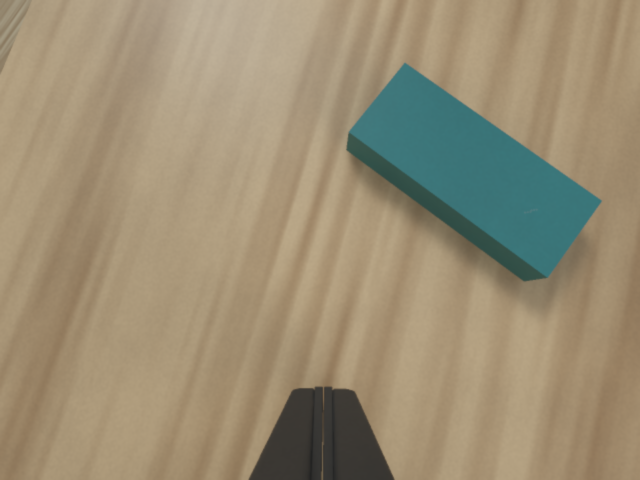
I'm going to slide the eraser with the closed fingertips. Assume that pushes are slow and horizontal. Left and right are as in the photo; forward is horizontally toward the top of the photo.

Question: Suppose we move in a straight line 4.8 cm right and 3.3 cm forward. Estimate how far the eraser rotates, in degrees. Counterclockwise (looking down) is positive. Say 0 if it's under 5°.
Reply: 21
